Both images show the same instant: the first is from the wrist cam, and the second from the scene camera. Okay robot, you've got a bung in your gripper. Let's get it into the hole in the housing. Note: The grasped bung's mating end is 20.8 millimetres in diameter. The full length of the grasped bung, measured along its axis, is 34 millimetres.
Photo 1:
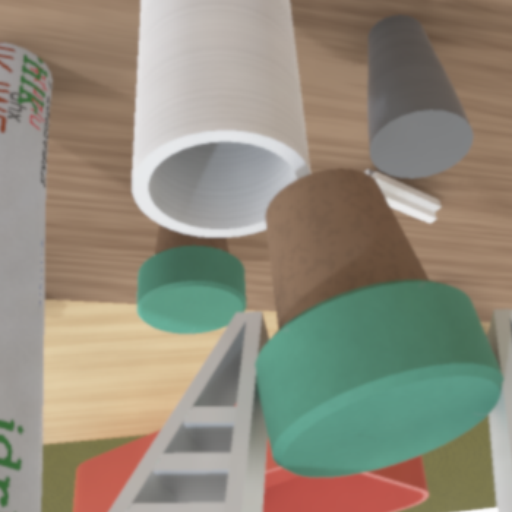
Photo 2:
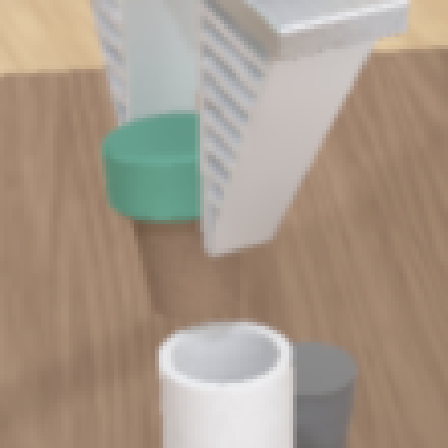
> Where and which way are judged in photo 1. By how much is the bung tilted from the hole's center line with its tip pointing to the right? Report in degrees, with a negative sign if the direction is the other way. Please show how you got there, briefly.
Tip at [323, 207]
30 mm back along its center line: [384, 399]
If it were straight, that would be at [350, 407]
The difference has a component of 34.7 px to the right
At about 8.18 px/mm, that's 34.7 / 8.18 = 4.2 mm
Its back end leans asin(4.2 / 30) = 8° that way, so its tip points to the left
So: -8
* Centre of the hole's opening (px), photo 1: [224, 188]
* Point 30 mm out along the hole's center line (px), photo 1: [231, 384]
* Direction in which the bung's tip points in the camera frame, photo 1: [-0.29, -0.77, 0.57]
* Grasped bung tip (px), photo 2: [196, 301]
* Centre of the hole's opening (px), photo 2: [225, 354]
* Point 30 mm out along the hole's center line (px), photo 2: [219, 213]
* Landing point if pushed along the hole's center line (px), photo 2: [197, 321]
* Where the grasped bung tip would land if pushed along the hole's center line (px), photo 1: [320, 182]
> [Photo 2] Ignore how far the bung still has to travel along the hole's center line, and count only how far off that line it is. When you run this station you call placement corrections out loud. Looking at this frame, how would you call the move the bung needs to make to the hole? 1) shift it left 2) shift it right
2
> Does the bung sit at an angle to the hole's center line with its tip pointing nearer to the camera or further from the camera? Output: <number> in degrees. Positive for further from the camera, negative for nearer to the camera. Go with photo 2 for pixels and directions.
-7
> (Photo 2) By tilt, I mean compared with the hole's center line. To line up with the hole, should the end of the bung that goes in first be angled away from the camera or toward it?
away
